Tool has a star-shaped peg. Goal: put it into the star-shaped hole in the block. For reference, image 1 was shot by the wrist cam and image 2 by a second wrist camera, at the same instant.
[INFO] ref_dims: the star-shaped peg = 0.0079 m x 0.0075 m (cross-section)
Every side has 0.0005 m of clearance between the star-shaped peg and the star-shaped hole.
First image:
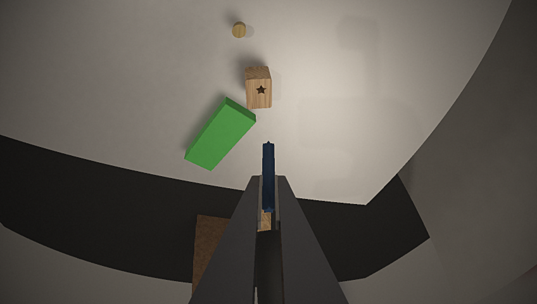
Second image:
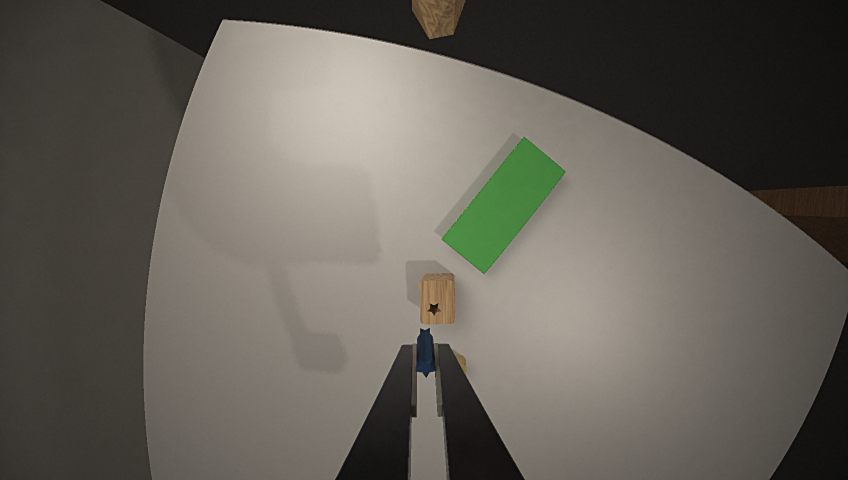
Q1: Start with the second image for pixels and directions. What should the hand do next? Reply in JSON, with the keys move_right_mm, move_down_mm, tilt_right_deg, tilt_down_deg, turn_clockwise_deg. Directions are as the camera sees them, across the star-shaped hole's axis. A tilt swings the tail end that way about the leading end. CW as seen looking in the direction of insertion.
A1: {"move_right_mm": 0.1, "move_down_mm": 5.4, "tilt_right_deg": -5, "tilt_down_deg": 4, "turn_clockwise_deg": 0}
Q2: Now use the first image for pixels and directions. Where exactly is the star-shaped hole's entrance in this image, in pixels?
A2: (261, 90)
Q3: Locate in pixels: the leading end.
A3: (268, 144)
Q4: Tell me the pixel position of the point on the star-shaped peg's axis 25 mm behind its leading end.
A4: (268, 173)
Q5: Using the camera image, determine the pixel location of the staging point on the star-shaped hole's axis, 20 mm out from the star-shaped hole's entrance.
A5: (262, 100)
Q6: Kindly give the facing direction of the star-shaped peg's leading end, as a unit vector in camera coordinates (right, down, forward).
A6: [0.00, -0.74, 0.68]
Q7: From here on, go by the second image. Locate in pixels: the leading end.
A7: (425, 334)
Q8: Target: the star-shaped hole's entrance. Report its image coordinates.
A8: (434, 309)
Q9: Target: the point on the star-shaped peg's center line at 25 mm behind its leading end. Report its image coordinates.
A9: (425, 348)
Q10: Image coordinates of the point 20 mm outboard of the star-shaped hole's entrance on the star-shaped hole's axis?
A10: (432, 317)
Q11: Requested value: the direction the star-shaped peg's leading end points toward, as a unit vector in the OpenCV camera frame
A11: [0.00, 0.00, 1.00]
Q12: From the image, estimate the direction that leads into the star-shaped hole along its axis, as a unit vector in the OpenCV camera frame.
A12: [0.09, -0.07, 0.99]
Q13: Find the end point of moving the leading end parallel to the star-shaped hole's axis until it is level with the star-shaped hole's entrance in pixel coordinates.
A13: (433, 301)
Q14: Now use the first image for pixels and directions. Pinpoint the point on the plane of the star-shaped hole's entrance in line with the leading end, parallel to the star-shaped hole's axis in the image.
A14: (261, 95)
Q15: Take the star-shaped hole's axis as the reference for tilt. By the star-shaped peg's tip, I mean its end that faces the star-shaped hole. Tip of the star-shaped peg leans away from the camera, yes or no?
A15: No
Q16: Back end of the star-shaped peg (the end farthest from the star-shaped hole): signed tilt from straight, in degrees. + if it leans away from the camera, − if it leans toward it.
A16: 3°
